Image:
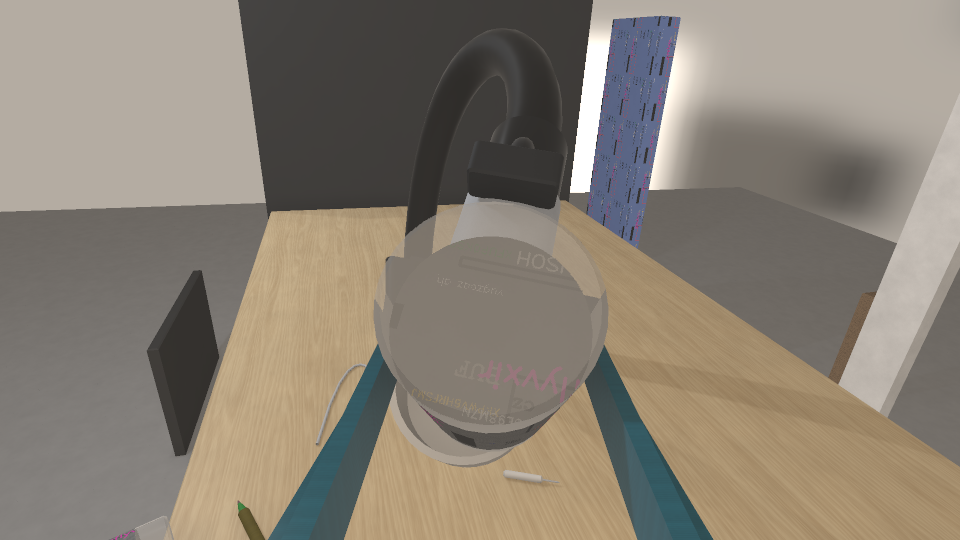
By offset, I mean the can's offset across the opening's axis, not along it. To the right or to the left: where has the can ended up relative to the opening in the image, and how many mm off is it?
To the right, 12.4 mm

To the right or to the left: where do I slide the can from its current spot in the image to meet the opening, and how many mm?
To the left, 12.4 mm

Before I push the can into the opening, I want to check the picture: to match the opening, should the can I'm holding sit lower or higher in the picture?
higher

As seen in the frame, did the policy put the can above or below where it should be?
Below
